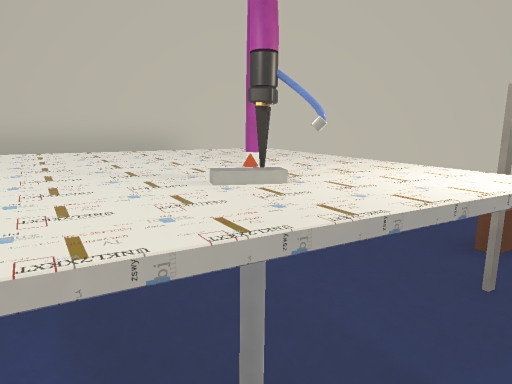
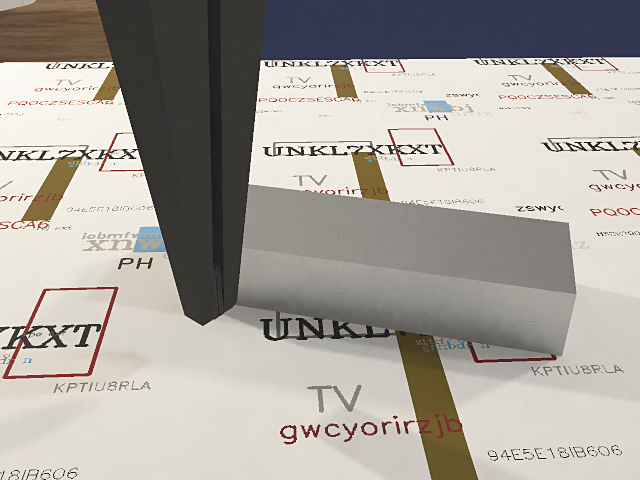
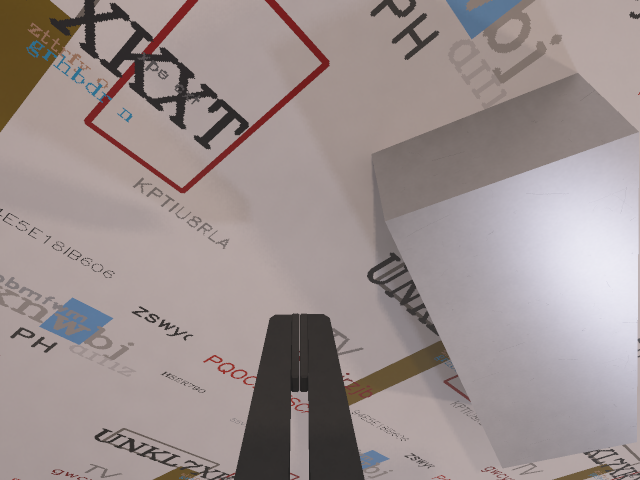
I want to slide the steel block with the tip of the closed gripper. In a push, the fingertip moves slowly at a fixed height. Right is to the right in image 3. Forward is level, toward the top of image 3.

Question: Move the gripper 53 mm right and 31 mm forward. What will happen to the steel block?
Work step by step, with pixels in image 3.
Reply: The push goes from (299, 321) to (526, 231).
In image 3, it goes mostly right.
The center of mass is at (529, 325). Projected to the push's height, it's at (539, 348).
The push's line passes above the center of mass.
Pushing right, above the center of mass, turns it clockwise.
Answer: It slides, and turns clockwise by about 25° (seen from above).

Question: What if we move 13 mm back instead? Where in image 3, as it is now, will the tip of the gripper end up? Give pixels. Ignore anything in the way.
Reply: (301, 348)

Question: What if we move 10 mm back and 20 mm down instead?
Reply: (300, 291)

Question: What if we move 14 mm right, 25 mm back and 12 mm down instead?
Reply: (344, 339)
